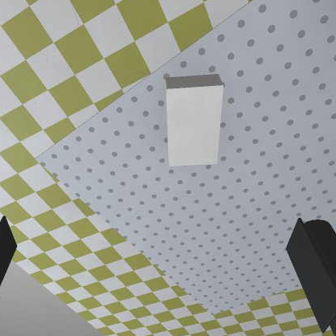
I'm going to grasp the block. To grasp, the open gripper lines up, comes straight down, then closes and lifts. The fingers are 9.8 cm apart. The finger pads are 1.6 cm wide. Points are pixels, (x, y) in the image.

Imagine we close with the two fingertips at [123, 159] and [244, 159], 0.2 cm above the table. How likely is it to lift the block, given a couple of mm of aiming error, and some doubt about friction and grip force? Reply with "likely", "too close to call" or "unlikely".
unlikely
